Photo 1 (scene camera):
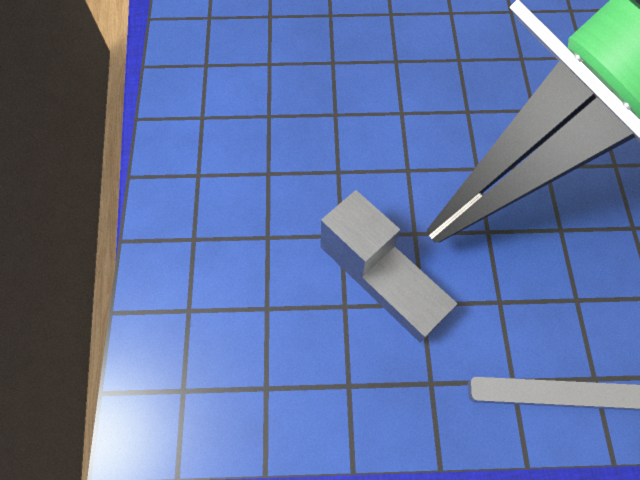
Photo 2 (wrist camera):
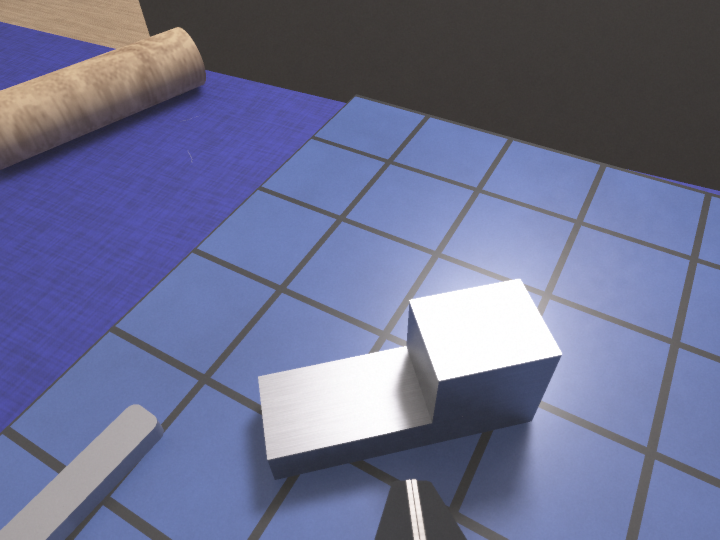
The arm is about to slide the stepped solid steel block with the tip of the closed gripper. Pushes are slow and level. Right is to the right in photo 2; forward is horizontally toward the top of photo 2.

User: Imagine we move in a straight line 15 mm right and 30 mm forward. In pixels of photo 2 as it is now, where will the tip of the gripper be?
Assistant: (454, 386)

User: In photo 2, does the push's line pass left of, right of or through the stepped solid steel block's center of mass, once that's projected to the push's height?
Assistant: Right of it

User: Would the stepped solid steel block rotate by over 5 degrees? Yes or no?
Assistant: Yes

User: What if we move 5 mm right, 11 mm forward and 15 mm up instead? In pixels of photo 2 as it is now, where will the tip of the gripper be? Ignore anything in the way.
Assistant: (431, 423)

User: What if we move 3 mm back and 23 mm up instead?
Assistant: (416, 462)

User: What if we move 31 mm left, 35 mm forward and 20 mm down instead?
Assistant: (312, 405)

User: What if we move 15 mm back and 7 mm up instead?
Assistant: (416, 536)
